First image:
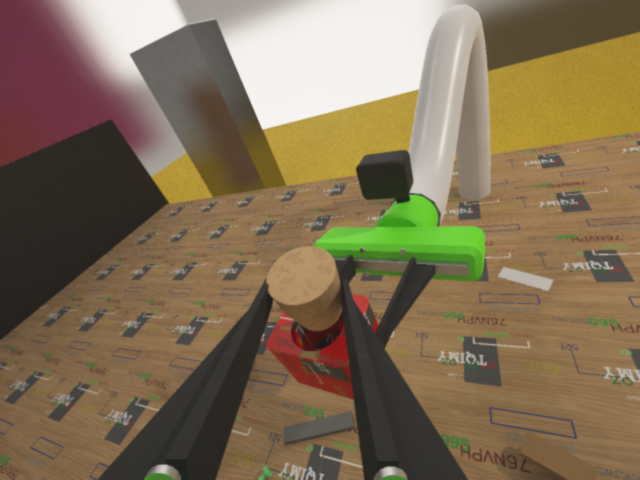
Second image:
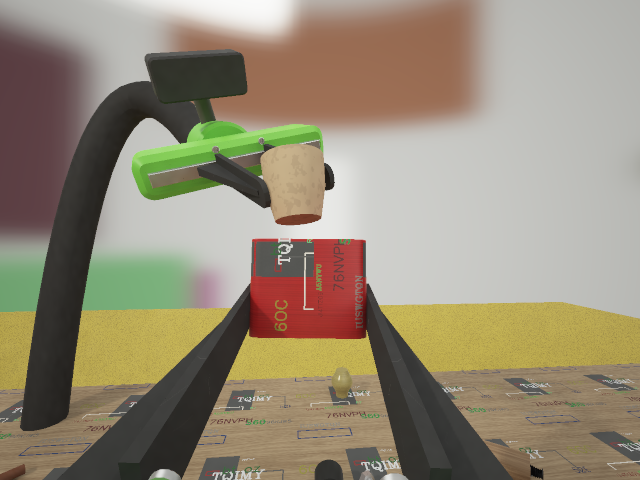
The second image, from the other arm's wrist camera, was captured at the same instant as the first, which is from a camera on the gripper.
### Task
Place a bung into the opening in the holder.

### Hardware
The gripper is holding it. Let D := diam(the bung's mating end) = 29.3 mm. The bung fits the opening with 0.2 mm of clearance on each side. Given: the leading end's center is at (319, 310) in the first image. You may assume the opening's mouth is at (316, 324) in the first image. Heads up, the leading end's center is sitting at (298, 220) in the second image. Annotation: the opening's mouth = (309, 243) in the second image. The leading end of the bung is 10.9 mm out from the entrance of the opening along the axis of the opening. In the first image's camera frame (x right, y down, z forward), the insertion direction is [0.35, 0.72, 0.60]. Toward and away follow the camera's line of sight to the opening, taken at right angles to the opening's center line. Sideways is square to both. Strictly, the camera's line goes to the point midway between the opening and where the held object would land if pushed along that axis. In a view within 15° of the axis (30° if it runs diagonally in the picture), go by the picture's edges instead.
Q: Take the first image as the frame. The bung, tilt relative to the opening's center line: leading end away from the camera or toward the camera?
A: Away
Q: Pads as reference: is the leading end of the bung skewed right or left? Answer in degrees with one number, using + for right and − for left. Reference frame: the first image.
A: 15.4
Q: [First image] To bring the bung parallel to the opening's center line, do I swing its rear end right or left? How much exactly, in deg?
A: 1.9 degrees left
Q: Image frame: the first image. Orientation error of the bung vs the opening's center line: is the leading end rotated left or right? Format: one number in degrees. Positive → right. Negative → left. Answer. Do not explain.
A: -1.9
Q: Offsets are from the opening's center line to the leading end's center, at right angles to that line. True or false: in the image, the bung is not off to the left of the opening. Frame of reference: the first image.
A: True
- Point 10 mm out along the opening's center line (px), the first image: (309, 313)
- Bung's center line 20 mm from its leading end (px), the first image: (307, 287)
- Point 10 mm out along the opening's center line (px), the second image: (309, 222)
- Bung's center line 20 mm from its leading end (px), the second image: (294, 180)
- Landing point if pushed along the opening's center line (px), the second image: (298, 242)
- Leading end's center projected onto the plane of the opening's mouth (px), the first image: (326, 322)
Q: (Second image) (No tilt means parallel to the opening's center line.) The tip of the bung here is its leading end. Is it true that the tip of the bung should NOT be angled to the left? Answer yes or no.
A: no
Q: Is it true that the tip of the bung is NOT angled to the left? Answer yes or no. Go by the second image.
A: yes
